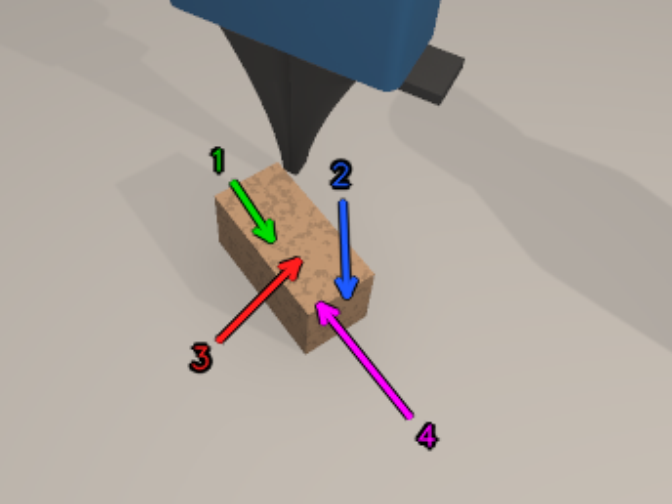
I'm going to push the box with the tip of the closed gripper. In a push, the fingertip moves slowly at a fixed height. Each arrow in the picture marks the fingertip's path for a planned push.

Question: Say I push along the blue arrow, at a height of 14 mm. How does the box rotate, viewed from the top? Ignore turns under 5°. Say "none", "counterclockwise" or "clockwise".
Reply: clockwise
